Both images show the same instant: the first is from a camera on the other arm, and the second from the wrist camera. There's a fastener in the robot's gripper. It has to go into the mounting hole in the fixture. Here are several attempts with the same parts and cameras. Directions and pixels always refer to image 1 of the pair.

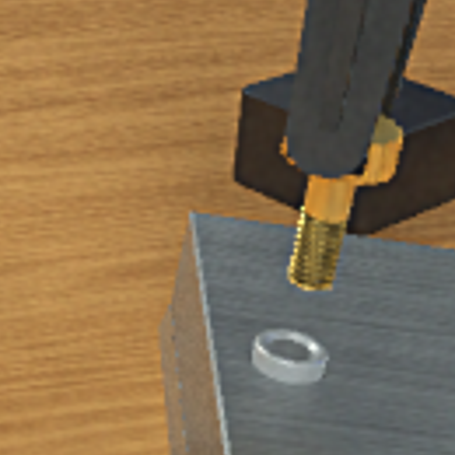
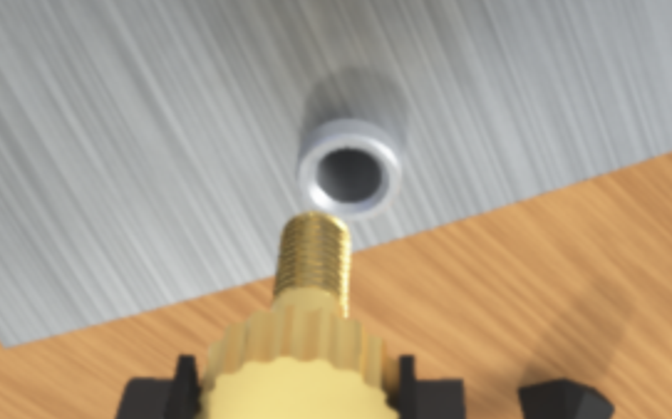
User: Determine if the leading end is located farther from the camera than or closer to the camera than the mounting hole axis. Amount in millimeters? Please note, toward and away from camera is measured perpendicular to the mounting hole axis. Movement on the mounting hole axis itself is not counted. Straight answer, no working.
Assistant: Farther, 3 mm

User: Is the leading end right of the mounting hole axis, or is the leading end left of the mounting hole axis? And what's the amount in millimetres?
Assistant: 0 mm
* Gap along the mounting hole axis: 12 mm

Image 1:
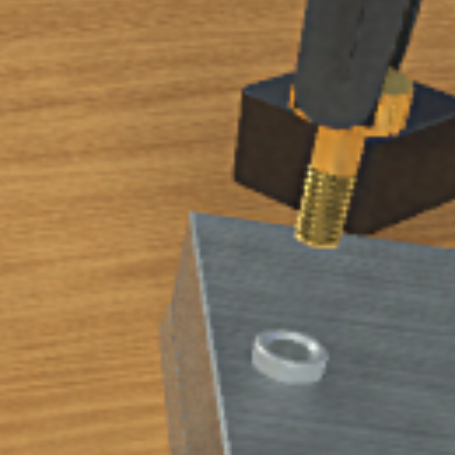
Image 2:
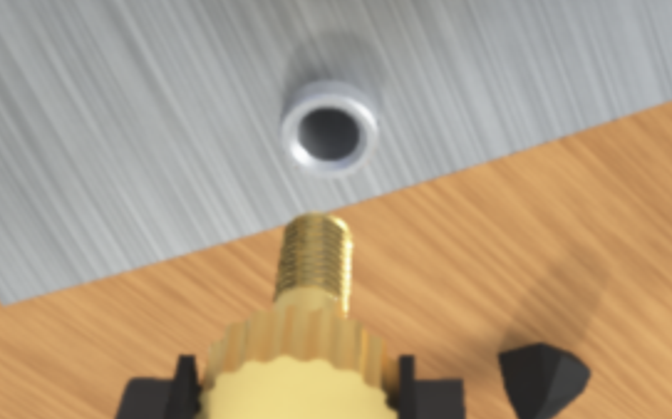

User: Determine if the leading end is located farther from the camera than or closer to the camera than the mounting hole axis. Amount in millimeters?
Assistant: 0 mm

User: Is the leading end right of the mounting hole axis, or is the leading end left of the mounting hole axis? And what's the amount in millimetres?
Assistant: 0 mm
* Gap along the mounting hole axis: 21 mm

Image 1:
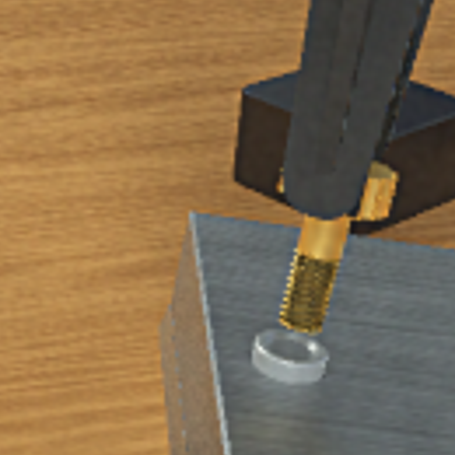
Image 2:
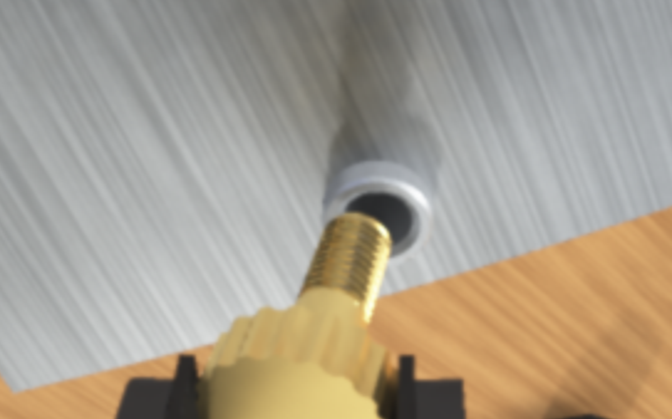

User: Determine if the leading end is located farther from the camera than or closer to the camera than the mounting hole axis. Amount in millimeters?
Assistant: Farther, 2 mm

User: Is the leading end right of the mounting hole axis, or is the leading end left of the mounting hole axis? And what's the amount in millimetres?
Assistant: Right, 1 mm
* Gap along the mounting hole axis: 3 mm

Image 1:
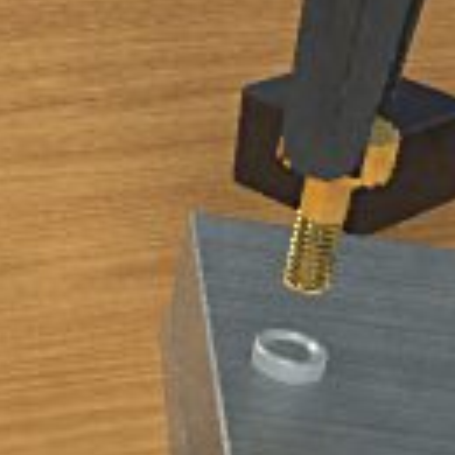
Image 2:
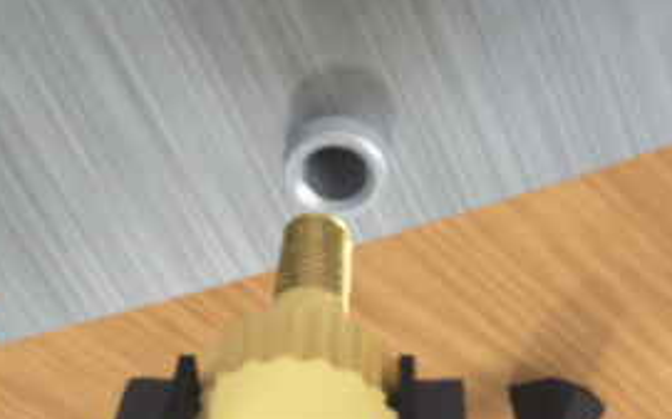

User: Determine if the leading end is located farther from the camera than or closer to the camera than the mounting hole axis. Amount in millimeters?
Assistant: Farther, 1 mm
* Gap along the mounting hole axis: 12 mm
